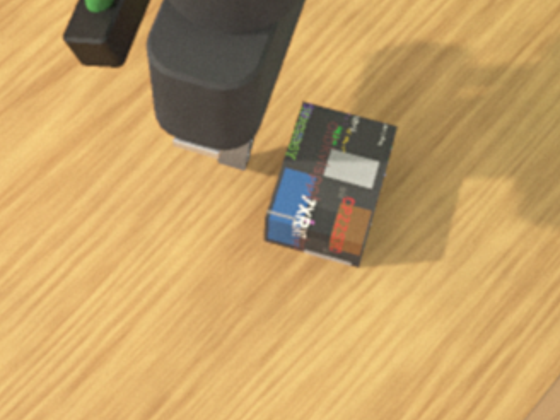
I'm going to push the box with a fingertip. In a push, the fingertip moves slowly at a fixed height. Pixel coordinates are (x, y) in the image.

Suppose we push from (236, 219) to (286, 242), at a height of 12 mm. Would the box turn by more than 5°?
Yes
